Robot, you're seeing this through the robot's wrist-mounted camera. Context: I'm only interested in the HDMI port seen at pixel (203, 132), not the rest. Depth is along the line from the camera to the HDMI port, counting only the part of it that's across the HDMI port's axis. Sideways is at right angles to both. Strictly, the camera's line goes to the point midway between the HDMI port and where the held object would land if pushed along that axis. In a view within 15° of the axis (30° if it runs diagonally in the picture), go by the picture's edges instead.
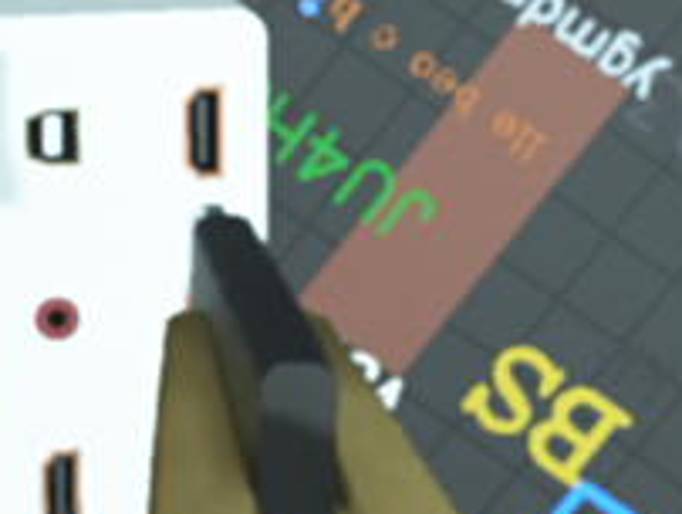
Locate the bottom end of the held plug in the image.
(203, 252)
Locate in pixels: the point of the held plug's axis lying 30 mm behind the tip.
(271, 401)
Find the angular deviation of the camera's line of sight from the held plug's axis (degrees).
30 deg
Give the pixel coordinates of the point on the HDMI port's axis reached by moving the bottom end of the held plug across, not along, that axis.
(280, 250)
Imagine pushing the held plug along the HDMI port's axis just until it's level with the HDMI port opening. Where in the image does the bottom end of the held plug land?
(142, 134)
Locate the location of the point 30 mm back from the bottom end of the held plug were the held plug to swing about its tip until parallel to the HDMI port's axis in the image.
(281, 404)
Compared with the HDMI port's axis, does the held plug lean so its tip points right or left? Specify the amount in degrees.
Right, 1 deg
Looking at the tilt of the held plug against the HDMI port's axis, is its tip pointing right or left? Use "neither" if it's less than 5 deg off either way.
neither
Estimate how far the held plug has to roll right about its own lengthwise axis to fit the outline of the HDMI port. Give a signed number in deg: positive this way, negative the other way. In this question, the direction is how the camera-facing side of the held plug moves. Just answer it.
-2
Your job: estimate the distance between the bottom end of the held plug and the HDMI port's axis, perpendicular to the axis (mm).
10 mm
